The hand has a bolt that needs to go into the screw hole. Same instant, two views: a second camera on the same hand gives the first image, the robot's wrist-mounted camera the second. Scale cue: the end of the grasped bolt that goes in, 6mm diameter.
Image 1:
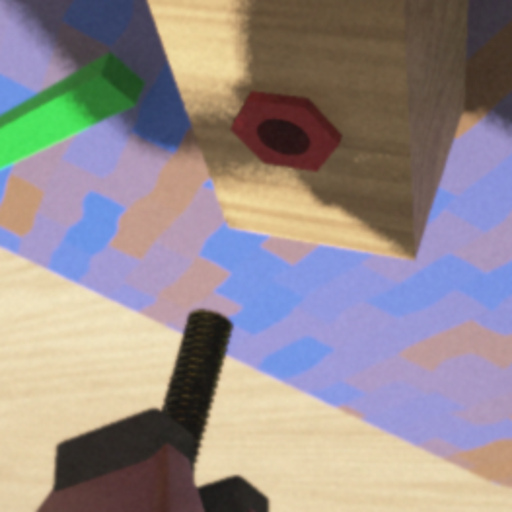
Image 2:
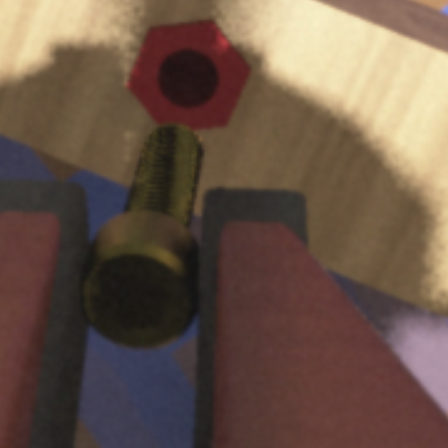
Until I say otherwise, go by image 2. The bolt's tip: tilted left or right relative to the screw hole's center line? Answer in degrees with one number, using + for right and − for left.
+1
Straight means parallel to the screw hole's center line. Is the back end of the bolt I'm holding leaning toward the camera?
No.
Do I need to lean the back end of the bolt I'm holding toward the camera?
Yes.
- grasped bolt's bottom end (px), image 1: [211, 319]
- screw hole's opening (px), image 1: [283, 137]
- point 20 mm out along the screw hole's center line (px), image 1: [233, 270]
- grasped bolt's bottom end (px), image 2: [173, 149]
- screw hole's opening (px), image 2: [188, 78]
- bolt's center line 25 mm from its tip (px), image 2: [141, 279]
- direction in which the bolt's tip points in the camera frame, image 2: [0.17, -0.31, 0.93]
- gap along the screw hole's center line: 27 mm
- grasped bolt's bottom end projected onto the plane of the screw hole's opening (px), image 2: [188, 74]
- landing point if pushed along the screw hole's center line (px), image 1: [279, 138]
